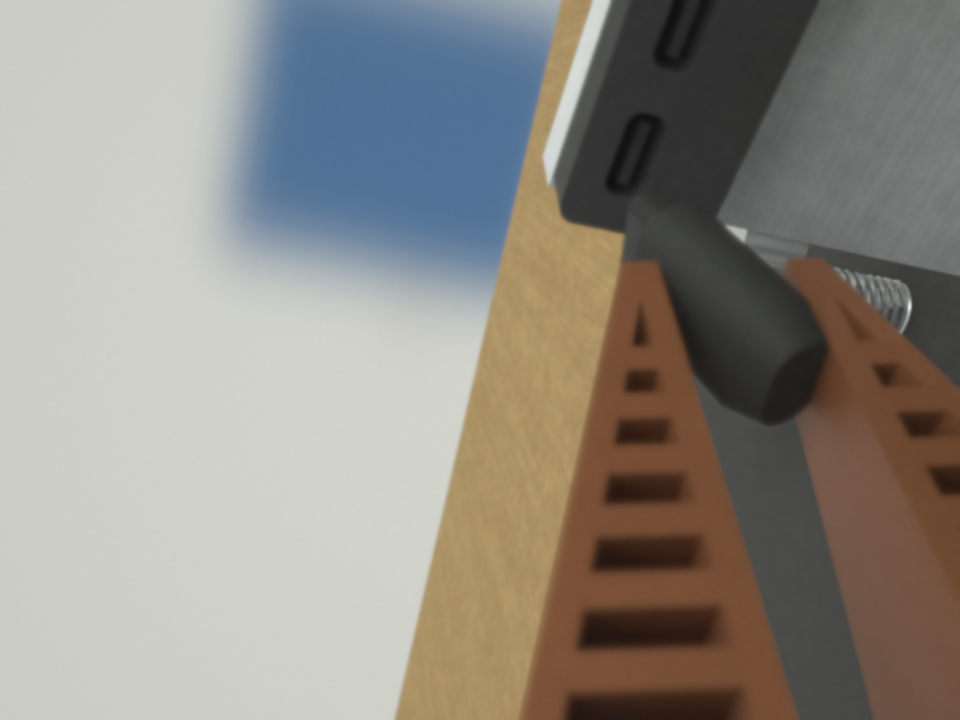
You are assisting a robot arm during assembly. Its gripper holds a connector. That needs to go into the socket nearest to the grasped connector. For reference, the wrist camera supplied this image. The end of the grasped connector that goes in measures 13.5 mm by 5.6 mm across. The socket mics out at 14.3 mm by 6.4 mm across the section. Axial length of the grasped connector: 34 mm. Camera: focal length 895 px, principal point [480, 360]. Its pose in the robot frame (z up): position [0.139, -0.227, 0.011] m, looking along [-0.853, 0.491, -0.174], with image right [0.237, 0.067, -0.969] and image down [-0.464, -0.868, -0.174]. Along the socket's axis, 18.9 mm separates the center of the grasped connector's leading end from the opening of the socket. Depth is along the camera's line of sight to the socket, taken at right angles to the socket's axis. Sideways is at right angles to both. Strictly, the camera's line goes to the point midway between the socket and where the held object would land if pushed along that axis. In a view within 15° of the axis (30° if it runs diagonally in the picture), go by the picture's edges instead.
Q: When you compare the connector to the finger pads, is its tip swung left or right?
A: left
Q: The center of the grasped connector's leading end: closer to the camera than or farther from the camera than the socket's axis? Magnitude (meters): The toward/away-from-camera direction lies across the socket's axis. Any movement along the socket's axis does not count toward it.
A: farther, 0.0013 m
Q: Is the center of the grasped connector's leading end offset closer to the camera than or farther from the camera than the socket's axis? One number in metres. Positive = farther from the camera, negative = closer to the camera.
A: 0.0013
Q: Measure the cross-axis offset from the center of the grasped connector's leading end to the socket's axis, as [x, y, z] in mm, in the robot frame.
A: [2.5, 1.0, -1.4]
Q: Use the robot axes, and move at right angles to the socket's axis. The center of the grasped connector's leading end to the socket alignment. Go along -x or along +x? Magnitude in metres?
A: +x, 0.0025 m
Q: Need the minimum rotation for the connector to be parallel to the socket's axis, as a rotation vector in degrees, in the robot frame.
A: [-22, -9, -2]
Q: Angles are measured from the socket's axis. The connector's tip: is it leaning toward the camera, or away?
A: toward
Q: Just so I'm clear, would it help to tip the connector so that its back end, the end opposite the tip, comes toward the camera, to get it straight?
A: Yes
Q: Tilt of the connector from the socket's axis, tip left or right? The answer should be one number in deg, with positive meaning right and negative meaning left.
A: -19.6
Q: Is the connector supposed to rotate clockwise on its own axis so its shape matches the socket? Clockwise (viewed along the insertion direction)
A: yes
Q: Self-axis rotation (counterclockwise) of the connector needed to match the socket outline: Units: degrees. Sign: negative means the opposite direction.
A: -14.8
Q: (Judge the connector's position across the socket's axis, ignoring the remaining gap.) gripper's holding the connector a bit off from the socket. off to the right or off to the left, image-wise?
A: to the left
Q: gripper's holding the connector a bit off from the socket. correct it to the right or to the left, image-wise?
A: to the right
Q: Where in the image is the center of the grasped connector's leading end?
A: [639, 230]
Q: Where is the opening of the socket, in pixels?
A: [634, 156]
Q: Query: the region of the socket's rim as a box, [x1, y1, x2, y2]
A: [605, 112, 665, 196]
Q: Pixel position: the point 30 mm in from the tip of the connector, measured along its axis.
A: [771, 362]
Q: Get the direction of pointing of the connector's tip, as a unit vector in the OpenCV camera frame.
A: [-0.42, -0.63, 0.66]
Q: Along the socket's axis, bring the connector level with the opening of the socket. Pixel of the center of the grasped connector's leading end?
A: [620, 169]
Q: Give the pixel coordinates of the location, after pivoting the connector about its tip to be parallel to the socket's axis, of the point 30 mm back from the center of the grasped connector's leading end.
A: [681, 363]
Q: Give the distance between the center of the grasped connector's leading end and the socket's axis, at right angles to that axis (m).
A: 0.0031 m
